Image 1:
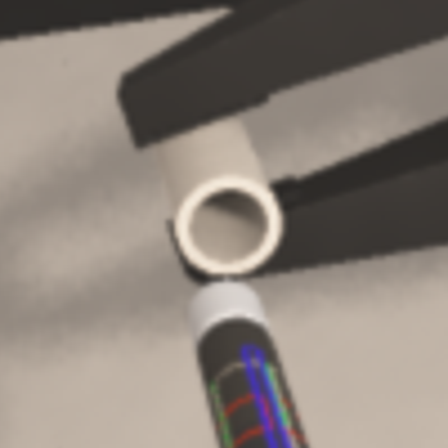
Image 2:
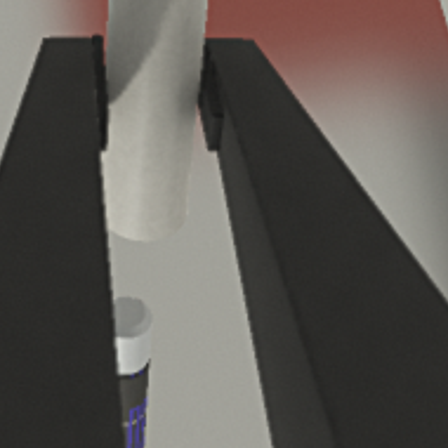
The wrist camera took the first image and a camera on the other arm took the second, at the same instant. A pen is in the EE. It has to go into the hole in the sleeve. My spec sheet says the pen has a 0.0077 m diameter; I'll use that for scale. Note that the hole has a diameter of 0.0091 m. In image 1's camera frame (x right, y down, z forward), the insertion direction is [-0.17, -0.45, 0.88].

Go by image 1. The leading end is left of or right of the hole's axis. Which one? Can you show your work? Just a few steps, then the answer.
Leading end at (223, 311), hole at (228, 226)
Gap along the axis ≈ 22.3 mm
Pushed straight in, it lands at (198, 229)
Its miss has a component of 30.0 px left
Scale that way ≈ 8.93 px/mm
Offset = 30.0 / 8.93 = 3.4 mm
=> left

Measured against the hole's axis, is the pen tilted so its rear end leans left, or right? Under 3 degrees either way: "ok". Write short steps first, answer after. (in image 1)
Leading end at (223, 311)
20 mm back along its center line: (250, 404)
If it were straight, that would be at (251, 400)
The difference has a component of 1.5 px left
At about 10.86 px/mm, that's 1.5 / 10.86 = 0.1 mm
Its rear end leans asin(0.1 / 20) = 0° that way
=> ok

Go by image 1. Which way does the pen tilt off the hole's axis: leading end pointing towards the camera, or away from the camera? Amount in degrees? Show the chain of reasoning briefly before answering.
If it were straight, the pen would be seen about 25° from end-on
It's seen about 26° from end-on
Its rear end leans 26 - 25 = 1° away from the camera, so its leading end points towards the camera
=> towards, 1 degree
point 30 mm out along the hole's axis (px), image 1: (268, 339)
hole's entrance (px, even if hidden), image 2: (142, 208)
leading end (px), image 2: (126, 311)
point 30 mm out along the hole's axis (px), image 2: (131, 369)
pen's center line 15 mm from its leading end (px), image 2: (122, 383)
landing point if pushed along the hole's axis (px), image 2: (134, 191)
